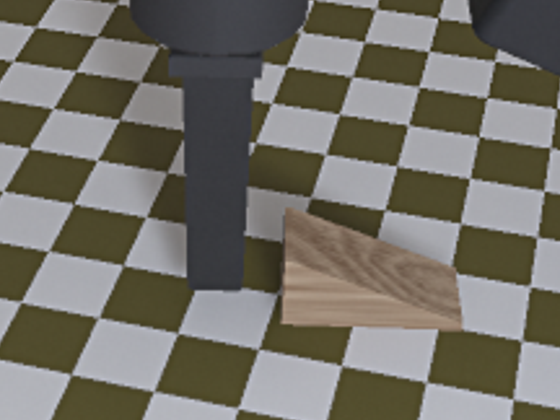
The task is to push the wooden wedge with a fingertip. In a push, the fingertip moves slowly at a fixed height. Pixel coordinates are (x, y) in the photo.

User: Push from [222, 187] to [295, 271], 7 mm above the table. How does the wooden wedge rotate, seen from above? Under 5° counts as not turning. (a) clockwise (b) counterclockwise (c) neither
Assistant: b
